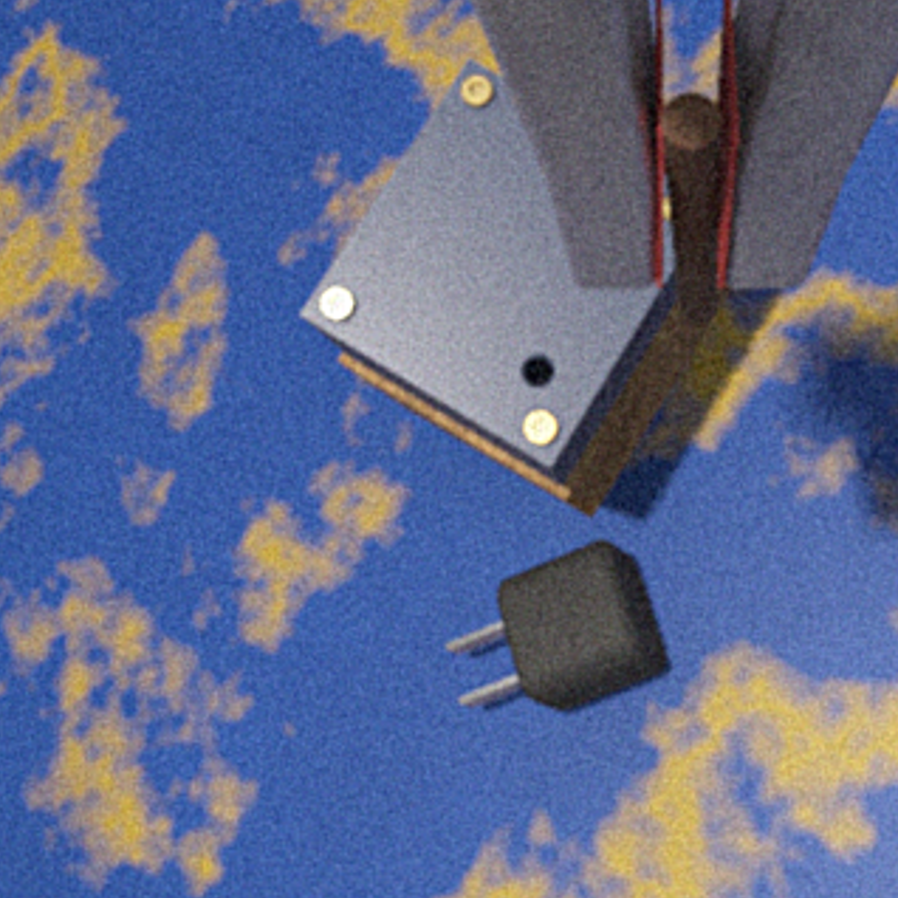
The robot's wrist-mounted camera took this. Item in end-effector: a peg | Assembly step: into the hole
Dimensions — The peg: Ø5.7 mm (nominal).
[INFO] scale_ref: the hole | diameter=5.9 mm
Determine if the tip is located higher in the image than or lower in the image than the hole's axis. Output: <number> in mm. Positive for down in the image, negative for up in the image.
+1
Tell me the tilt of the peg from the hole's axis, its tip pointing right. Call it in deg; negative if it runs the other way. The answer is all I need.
+3
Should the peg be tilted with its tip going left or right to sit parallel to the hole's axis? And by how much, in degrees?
3° left
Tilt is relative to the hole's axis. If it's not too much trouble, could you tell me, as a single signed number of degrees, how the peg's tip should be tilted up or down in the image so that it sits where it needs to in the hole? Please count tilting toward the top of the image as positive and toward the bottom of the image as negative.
+2°
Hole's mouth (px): (538, 371)
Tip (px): (697, 305)
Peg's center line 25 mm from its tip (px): (695, 259)
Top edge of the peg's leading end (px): (697, 286)
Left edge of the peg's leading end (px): (677, 305)
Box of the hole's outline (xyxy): [523, 356, 553, 385]
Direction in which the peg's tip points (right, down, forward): [0.07, 0.19, 0.98]
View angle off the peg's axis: 14°
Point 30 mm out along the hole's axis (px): (527, 343)
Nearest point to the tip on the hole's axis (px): (508, 296)
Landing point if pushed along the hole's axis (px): (680, 377)
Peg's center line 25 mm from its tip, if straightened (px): (706, 264)
